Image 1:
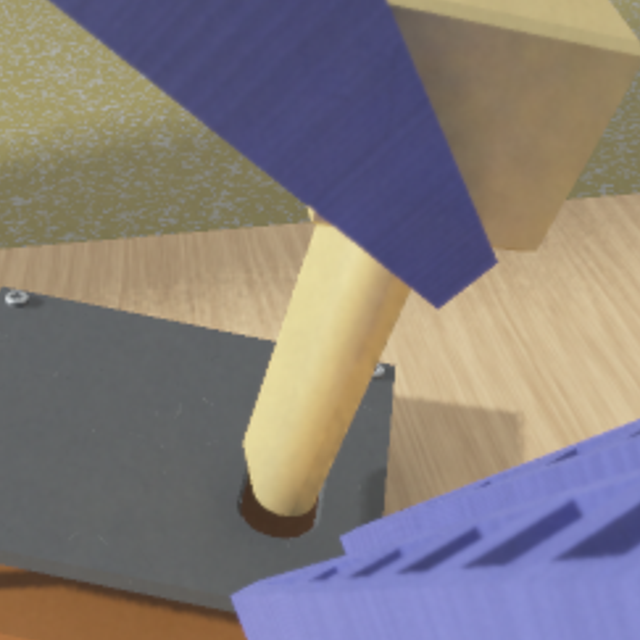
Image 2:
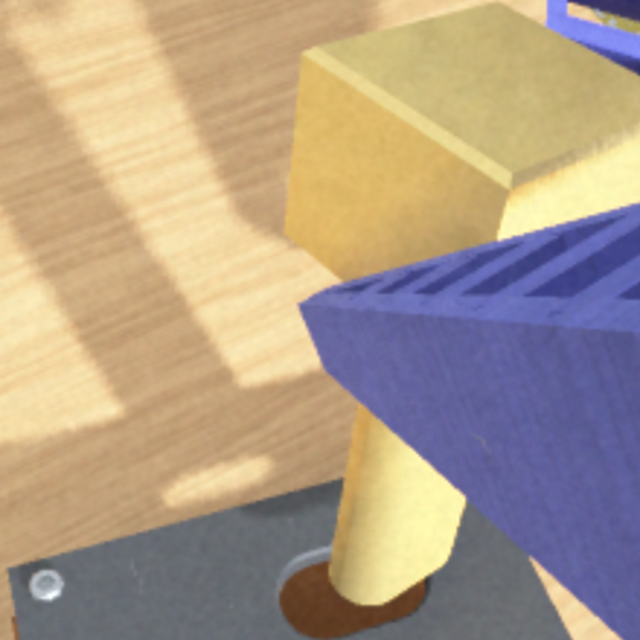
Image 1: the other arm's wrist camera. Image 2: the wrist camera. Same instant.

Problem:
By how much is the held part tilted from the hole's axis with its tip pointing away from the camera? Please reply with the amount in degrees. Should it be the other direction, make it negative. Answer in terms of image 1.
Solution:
5
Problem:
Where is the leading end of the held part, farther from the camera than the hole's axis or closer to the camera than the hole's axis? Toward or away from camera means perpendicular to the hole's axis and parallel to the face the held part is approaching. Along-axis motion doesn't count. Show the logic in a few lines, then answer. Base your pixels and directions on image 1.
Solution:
Image 1: tip at (279, 470), hole at (282, 491)
Image 2: tip at (390, 557), hole at (354, 585)
Let g be the gap along the axis, d the offset away from image 1's camera, and s the offset to the right in image 1
s ≈ -1.5 mm
In image 1 it looks 3.8 mm out along the axis: 0.77 g + 0.64 d = 3.8
In image 2 it looks 5.1 mm across the axis (right is positive): -0.87 d - 0.5 s = 5.1
Solving: g = 9.1 mm, d = -5.0 mm
Answer: Closer
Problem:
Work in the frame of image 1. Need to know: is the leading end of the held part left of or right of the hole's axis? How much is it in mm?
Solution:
1.5 mm left
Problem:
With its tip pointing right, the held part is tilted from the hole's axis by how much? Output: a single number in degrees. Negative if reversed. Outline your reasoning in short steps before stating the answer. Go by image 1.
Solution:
Tip at (279, 470)
50 mm back along its center line: (371, 234)
If it were straight, that would be at (332, 208)
The difference has a component of 43.0 px right
At about 6.79 px/mm, that's 43.0 / 6.79 = 6.3 mm
Its back end leans asin(6.3 / 50) = 7° that way, so its tip points left
Answer: -7
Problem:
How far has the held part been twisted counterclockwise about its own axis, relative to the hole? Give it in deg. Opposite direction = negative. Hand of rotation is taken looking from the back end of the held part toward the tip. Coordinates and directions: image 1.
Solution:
19
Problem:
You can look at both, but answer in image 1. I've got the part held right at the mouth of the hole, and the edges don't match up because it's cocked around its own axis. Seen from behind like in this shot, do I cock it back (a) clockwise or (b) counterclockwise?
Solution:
a
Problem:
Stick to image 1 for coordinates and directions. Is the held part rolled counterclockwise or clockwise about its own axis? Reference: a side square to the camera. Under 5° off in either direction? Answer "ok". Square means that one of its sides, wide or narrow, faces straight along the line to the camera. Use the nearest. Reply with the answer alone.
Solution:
Counterclockwise
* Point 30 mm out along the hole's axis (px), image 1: (309, 362)
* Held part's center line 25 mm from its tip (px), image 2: (415, 452)
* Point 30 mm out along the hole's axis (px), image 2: (371, 488)
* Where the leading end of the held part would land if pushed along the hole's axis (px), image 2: (384, 584)
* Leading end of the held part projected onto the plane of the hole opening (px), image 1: (271, 506)
